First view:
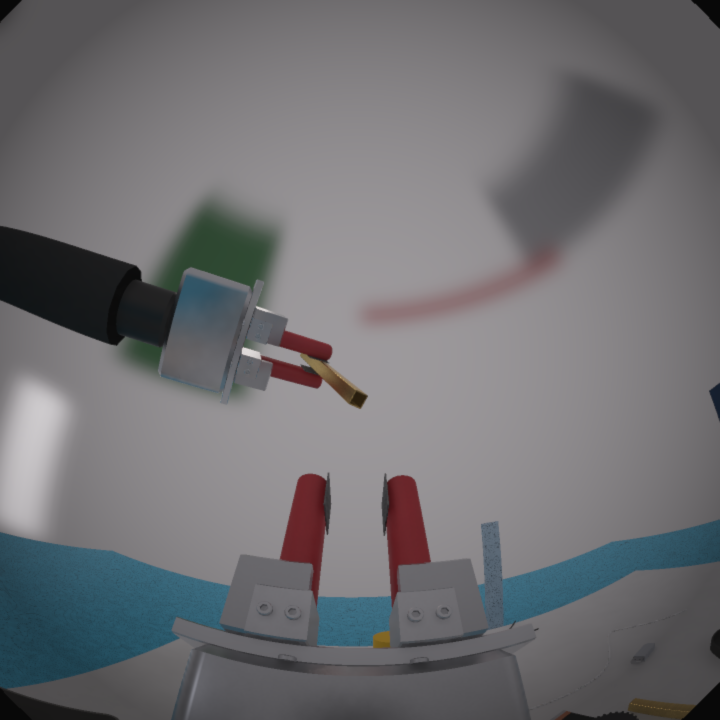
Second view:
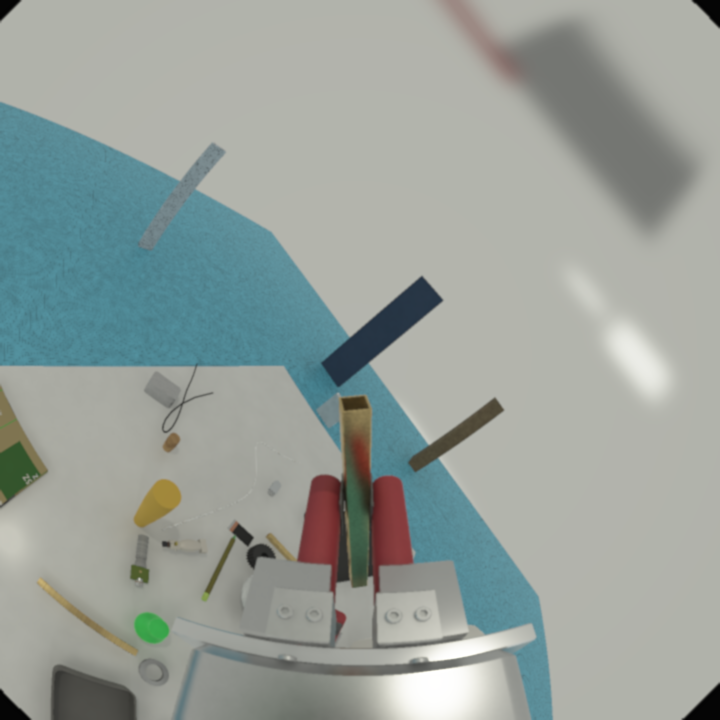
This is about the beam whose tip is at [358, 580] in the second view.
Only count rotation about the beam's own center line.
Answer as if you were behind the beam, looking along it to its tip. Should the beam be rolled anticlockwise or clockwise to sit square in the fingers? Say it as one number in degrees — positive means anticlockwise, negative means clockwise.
-10
